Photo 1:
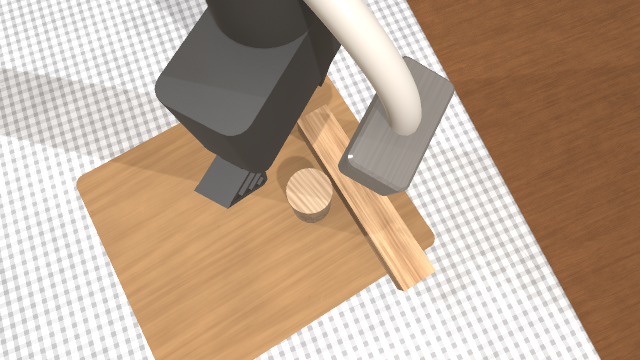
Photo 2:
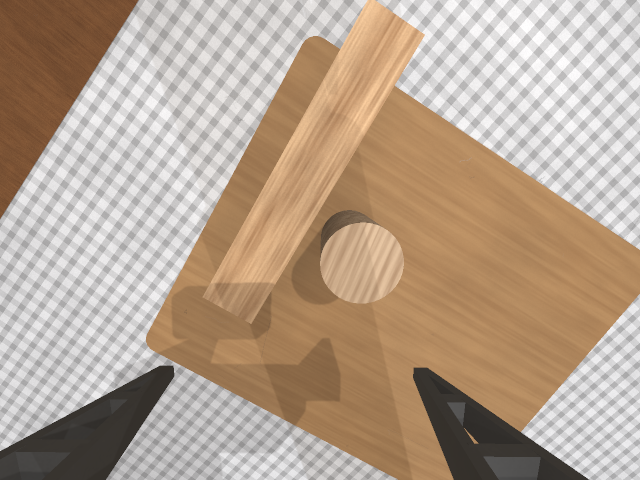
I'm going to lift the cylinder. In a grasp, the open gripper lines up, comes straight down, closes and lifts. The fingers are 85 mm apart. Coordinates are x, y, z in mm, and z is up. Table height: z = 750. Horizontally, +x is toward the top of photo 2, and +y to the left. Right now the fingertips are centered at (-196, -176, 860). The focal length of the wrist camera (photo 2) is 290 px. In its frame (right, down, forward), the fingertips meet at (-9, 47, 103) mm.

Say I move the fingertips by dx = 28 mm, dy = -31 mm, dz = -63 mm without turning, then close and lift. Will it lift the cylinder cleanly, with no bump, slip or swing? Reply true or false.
true
